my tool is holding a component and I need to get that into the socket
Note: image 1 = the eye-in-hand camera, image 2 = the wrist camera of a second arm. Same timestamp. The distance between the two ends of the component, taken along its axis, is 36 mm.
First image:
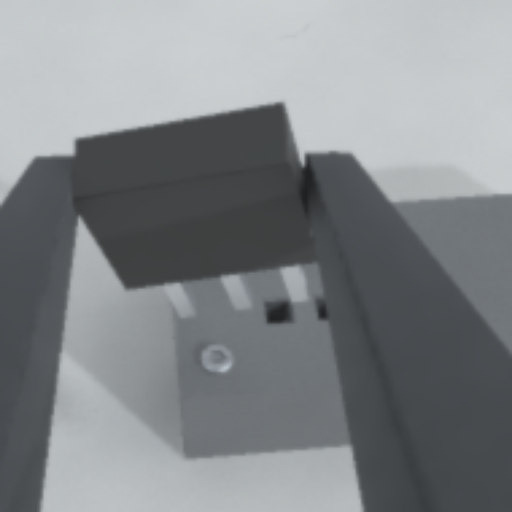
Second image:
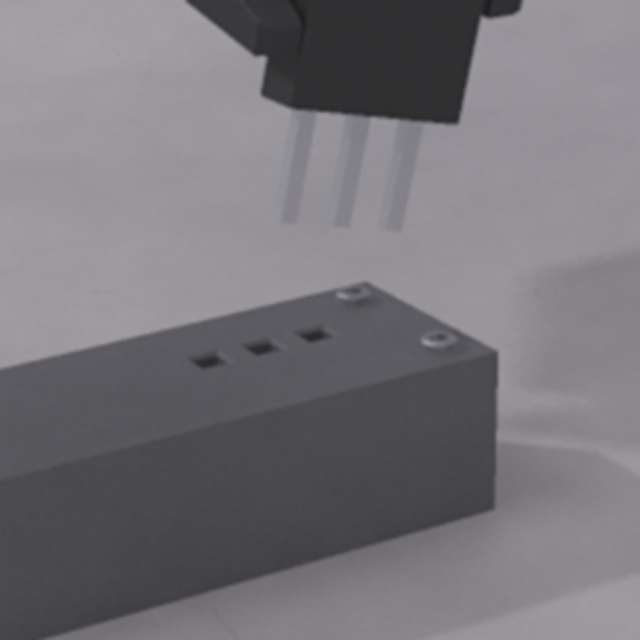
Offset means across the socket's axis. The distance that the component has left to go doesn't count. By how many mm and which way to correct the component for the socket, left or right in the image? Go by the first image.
12.5 mm right
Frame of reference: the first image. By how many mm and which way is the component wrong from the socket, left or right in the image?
12.5 mm left
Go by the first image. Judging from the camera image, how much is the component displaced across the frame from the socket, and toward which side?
12.5 mm toward the left
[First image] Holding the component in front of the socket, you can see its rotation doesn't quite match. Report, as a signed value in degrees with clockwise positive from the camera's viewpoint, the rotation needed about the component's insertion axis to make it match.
-4 degrees
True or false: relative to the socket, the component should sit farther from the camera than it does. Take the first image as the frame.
True
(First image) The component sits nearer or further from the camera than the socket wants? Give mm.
Nearer, 8.8 mm.
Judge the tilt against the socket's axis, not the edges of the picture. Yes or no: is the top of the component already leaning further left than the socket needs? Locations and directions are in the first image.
yes
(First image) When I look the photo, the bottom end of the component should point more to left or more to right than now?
left
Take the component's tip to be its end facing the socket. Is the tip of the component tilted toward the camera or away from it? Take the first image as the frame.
away
